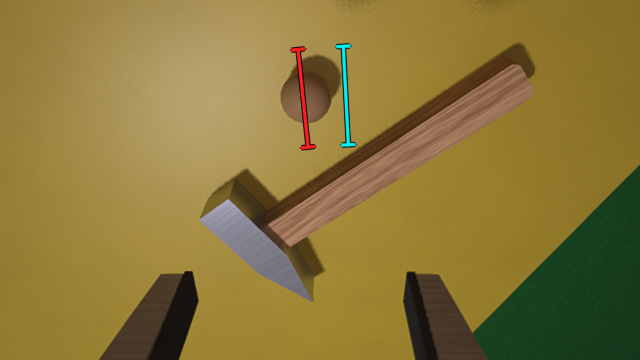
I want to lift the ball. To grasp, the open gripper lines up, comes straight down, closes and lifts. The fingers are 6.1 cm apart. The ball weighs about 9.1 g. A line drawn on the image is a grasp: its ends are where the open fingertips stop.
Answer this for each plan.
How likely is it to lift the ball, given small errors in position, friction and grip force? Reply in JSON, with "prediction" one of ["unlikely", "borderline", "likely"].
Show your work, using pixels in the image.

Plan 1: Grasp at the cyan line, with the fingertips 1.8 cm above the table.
Open fingertips: (343, 46) and (348, 144)
Way in: clear.
Between the pads: nothing. They close 0.3 cm to the side of it.
Answer: {"prediction": "unlikely"}
